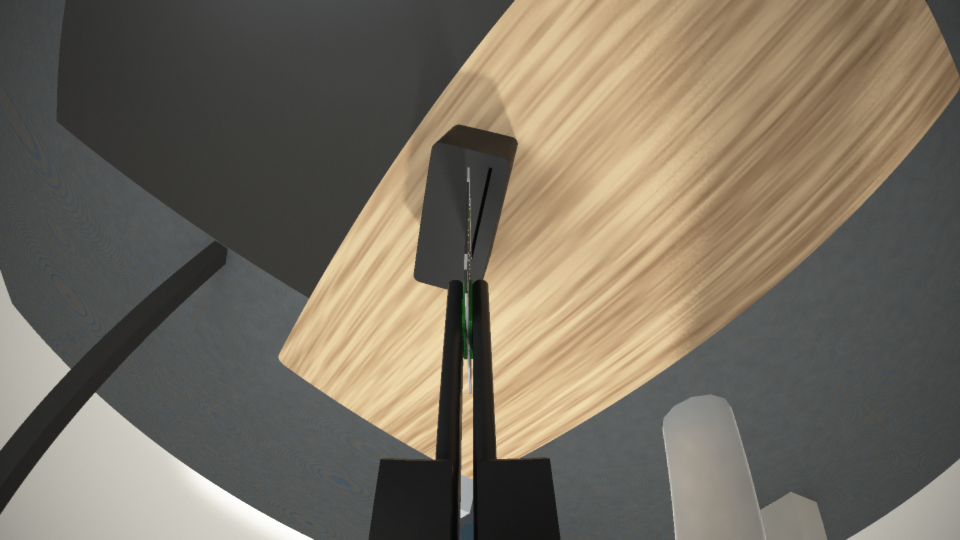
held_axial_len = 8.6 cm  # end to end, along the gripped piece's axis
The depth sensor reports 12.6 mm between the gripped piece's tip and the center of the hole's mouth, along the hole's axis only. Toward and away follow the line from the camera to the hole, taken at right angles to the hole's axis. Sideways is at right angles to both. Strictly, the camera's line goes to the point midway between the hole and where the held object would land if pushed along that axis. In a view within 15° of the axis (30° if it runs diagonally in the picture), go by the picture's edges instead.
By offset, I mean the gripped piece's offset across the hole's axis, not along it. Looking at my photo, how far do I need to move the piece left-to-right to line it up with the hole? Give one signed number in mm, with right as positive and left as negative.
+4.1 mm
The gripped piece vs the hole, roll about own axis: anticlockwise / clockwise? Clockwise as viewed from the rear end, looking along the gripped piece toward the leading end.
Anticlockwise
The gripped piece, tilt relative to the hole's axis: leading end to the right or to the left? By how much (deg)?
10.5° left
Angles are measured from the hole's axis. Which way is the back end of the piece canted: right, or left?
It's canted right.
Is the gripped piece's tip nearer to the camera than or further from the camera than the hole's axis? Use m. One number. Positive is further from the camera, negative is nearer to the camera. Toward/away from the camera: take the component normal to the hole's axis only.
-0.0026
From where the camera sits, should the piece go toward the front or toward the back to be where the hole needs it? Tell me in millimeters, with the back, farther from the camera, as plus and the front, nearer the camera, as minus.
+2.6 mm
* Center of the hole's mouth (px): [479, 216]
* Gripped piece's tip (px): [469, 219]
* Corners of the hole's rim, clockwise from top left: [488, 168], [492, 169], [472, 260], [468, 259]
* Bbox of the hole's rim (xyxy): [468, 168, 492, 260]
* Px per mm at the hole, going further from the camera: 1.7
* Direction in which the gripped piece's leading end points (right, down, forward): [-0.01, -0.55, 0.83]
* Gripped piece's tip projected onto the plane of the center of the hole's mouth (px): [474, 209]
